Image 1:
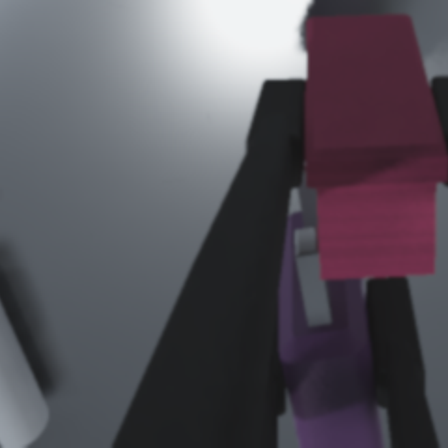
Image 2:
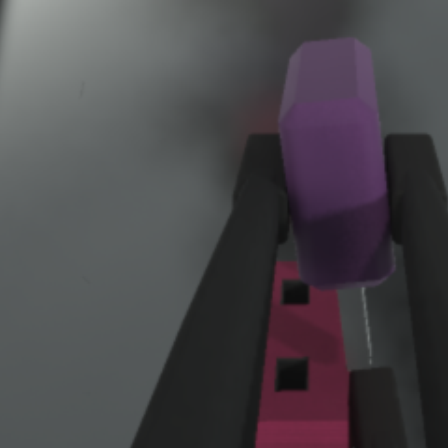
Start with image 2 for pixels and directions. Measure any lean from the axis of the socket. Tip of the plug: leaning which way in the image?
Right
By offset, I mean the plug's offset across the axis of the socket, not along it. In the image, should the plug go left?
Yes
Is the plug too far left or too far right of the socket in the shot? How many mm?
Right, 11.5 mm
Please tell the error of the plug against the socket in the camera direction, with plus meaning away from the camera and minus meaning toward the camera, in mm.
+1.0 mm
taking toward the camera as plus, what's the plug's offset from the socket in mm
-1.0 mm
